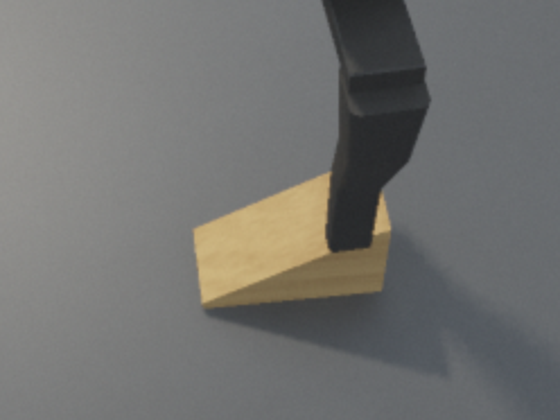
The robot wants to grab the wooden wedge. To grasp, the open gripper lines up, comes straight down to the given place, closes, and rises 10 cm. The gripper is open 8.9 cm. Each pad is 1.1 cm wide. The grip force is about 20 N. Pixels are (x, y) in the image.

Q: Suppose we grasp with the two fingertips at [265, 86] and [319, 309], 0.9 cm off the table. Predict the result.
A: It's held firmly, and lifts cleanly.
